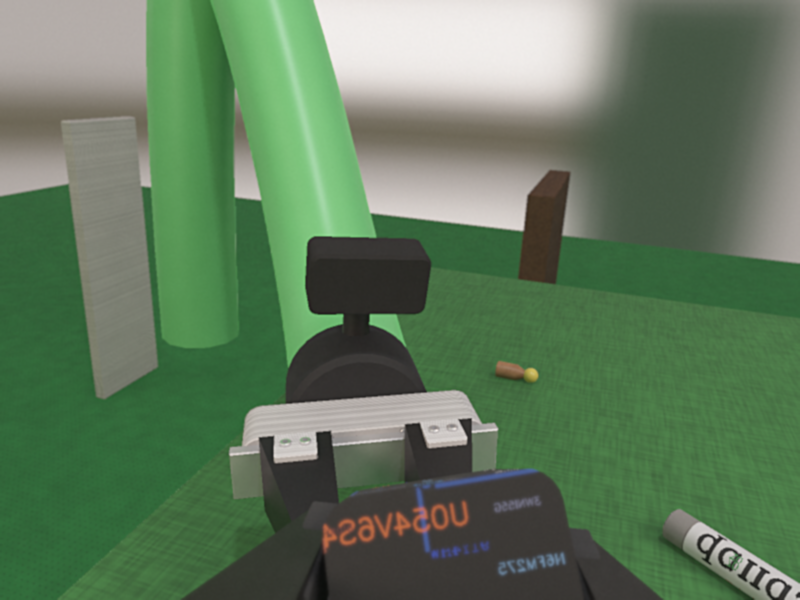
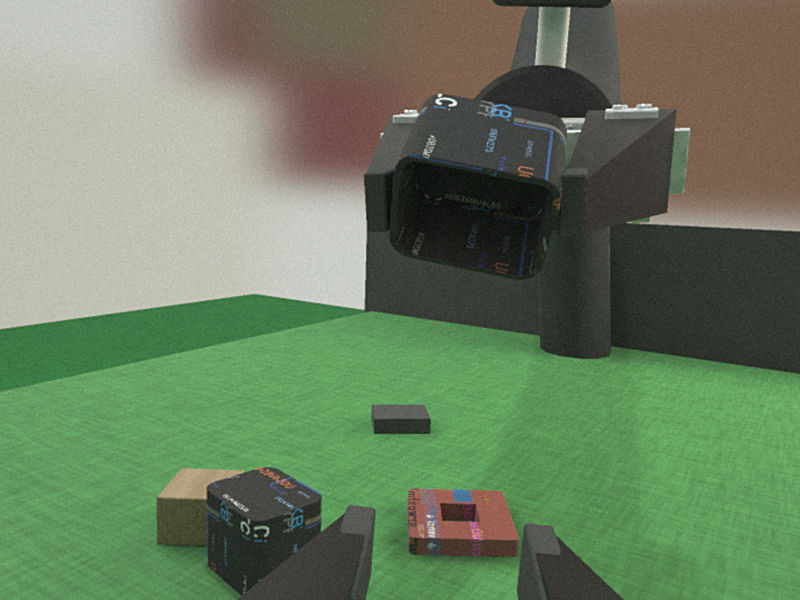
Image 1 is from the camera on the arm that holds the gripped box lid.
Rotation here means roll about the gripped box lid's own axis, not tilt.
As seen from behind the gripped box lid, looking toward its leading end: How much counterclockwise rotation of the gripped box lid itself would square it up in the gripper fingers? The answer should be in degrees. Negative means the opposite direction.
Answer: -14
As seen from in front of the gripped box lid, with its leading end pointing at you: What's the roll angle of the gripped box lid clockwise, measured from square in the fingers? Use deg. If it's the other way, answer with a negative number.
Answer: +14
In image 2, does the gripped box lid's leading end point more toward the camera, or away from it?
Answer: toward
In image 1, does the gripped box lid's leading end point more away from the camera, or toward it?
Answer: away
